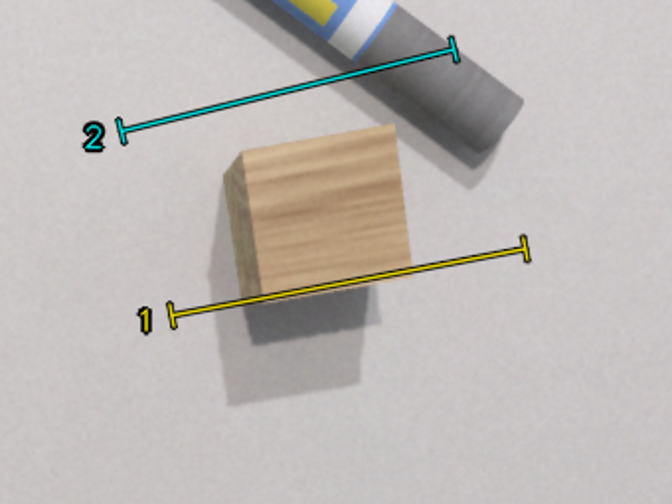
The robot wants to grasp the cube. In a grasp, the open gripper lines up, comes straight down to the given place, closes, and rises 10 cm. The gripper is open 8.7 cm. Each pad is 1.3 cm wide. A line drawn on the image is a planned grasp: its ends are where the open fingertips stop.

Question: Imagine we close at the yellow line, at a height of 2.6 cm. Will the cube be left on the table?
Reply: No
